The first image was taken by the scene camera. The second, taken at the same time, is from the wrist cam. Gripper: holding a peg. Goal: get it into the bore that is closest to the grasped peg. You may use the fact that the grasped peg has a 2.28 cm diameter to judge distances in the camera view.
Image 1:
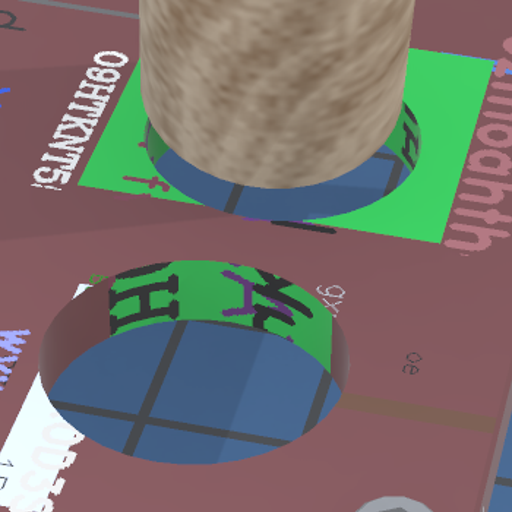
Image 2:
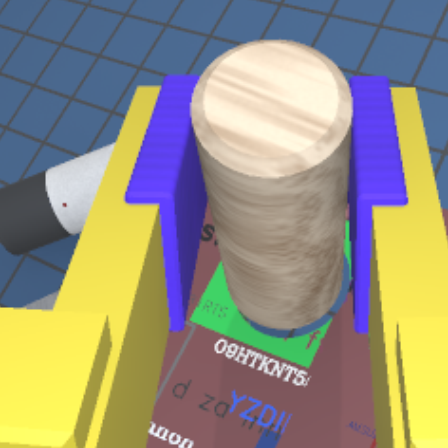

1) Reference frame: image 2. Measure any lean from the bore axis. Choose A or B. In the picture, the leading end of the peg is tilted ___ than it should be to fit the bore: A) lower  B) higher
B

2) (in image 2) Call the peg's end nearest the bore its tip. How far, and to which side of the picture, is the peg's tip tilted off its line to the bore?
16° to the left

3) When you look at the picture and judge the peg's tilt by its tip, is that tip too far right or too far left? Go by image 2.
The tip is too far left.

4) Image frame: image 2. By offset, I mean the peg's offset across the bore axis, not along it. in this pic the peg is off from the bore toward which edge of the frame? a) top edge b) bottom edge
b

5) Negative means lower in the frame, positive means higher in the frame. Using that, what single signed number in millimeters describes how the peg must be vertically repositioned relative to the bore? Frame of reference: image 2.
+1.1 mm
